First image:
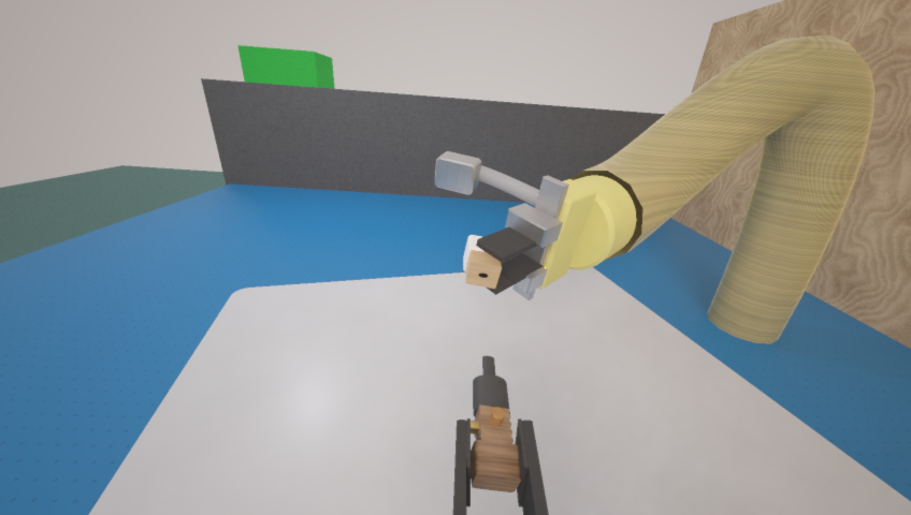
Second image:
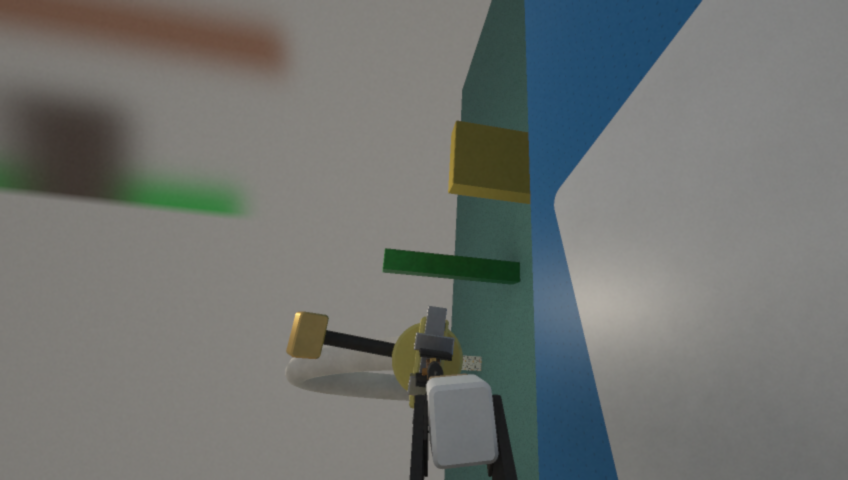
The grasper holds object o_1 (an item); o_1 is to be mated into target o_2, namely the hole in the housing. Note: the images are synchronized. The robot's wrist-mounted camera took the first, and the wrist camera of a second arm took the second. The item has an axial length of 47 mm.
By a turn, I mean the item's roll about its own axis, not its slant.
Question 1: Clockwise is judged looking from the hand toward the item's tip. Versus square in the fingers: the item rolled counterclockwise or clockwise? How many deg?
Clockwise, 12 degrees
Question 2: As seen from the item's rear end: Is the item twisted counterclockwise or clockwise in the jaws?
Clockwise
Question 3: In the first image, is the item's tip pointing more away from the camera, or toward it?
Away
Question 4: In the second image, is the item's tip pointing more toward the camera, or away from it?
Toward
